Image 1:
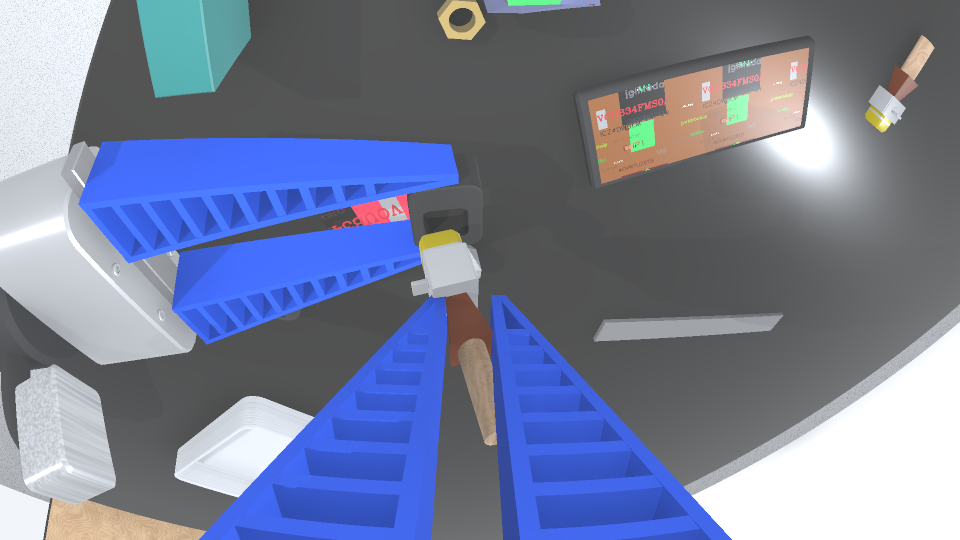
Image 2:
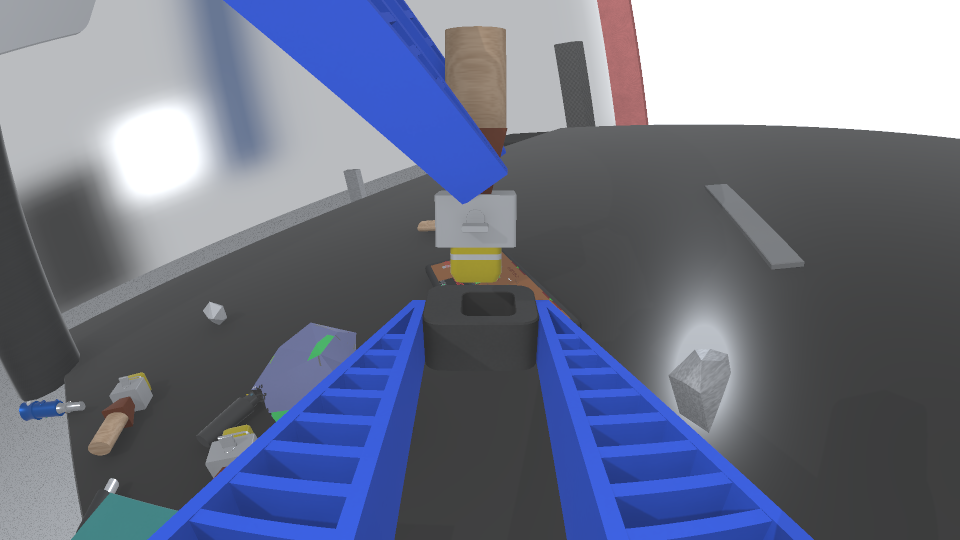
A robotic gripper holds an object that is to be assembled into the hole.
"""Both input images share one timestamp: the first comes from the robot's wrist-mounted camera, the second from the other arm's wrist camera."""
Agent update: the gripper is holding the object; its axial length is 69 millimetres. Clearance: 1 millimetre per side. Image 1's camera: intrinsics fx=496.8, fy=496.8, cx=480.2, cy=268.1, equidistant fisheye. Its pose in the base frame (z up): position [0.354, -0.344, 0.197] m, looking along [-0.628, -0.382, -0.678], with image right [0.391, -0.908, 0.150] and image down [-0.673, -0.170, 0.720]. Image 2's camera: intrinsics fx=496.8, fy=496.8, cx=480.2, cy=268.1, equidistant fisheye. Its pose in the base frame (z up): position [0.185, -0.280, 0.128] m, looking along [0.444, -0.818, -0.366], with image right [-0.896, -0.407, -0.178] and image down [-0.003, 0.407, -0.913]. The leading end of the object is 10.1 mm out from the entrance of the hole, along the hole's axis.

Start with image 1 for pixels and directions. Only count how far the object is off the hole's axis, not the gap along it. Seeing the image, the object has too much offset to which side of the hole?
The left
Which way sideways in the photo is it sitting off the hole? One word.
left
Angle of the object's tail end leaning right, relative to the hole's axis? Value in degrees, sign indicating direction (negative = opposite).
8.9
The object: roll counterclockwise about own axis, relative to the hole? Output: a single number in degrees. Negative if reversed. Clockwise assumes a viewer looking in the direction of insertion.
-1.0
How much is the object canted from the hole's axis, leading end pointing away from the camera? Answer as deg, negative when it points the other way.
0.1
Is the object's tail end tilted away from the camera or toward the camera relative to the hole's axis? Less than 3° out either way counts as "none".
none
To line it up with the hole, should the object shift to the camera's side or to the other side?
the other side
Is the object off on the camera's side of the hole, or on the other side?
the camera's side
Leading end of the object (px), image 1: [438, 242]
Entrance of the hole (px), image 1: [446, 224]
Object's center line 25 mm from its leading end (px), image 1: [457, 304]
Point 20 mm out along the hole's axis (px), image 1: [451, 271]
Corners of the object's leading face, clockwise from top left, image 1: [420, 235], [454, 228], [454, 248], [423, 255]
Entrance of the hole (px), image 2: [488, 303]
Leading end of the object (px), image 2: [476, 276]
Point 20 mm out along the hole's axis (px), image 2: [488, 240]
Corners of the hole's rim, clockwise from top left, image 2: [462, 291], [513, 291], [516, 315], [461, 315]
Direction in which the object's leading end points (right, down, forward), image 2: [0.00, 0.97, 0.24]
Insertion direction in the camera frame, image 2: [0.00, 0.92, 0.39]
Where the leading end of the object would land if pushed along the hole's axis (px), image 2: [476, 308]
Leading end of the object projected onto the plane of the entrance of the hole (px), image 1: [435, 219]
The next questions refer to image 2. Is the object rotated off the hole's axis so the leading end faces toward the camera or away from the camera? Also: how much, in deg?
Toward, 8.9°
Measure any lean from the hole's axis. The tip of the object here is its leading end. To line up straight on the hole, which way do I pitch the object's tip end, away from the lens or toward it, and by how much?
Away from the lens, 8.9°
